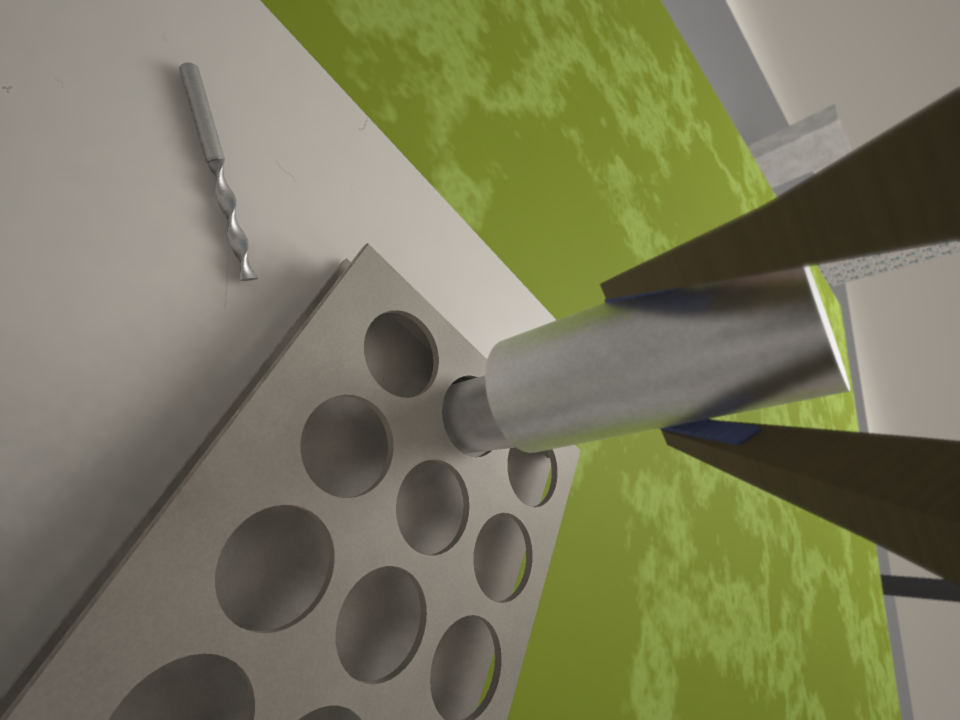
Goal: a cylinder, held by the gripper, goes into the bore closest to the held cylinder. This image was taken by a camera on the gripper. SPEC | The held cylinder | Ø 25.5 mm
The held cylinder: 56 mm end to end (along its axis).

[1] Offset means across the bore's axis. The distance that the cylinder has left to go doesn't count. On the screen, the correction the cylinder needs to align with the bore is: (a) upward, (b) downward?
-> (b) downward
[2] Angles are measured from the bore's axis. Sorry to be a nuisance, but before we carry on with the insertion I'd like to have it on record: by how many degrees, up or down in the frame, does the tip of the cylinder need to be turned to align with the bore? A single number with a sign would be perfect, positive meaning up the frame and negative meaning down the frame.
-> +3°
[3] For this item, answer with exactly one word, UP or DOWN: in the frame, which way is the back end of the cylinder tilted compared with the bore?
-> UP
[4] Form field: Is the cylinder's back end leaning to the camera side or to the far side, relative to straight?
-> The back end leans 8° to the far side.
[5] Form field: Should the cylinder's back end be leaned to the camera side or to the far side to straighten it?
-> The back end should be leaned 8° to the camera side.
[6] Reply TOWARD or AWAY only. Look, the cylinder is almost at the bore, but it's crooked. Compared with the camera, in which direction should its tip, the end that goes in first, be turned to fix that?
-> AWAY
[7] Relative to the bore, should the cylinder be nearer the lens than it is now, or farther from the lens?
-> Nearer
